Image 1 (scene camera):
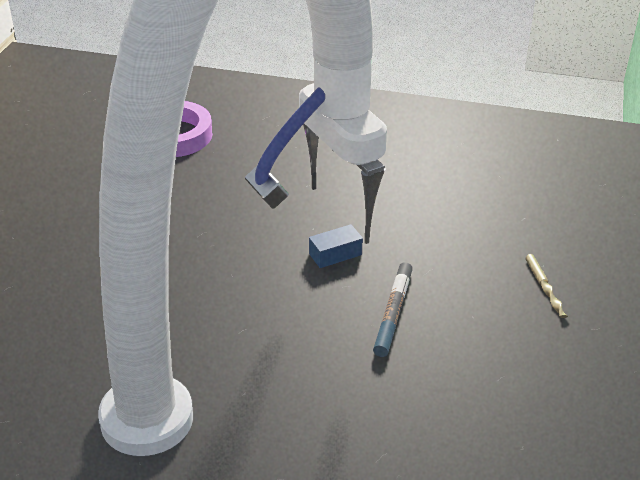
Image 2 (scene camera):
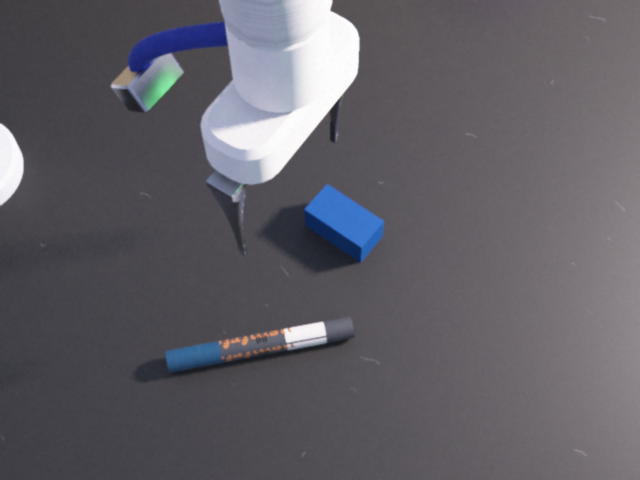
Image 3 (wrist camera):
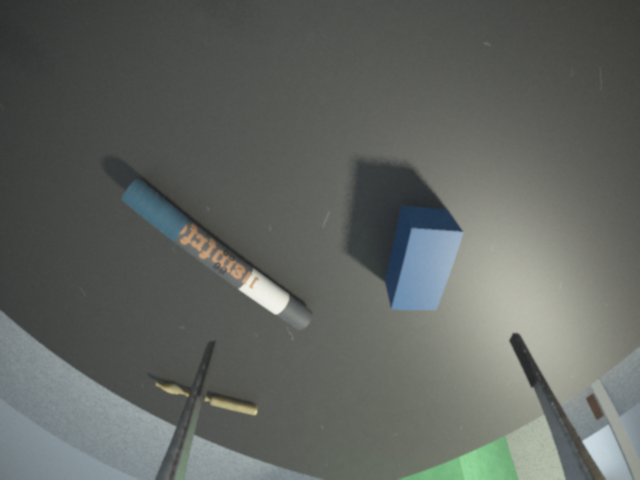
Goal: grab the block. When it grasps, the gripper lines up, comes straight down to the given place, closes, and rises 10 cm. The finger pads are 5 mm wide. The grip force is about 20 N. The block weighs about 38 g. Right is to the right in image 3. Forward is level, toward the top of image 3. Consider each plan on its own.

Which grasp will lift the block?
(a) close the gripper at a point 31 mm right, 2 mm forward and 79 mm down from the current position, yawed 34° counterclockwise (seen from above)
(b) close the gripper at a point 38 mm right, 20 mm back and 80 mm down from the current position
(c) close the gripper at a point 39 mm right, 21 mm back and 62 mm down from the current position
(b)

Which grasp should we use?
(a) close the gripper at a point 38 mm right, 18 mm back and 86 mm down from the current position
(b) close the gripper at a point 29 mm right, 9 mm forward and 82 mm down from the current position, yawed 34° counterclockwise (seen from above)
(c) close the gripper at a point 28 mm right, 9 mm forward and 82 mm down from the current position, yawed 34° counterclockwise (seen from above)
(a)

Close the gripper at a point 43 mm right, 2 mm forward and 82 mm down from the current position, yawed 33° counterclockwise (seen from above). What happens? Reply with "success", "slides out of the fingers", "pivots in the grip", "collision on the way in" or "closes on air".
slides out of the fingers

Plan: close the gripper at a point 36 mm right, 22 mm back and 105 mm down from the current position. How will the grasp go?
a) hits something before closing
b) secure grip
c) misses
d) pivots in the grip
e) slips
a

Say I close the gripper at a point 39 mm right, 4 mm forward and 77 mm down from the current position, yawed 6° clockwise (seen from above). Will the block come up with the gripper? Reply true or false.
true

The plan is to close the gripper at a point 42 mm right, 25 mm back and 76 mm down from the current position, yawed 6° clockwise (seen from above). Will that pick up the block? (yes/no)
yes

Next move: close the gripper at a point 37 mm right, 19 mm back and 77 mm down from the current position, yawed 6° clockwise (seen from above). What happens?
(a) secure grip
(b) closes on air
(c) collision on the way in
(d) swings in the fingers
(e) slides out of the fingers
a

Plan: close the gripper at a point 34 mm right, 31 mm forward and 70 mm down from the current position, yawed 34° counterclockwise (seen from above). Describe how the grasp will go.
The fingers miss it, and close on air.

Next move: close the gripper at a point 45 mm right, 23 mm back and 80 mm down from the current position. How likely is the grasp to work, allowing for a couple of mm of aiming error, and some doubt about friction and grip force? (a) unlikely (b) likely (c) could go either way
b
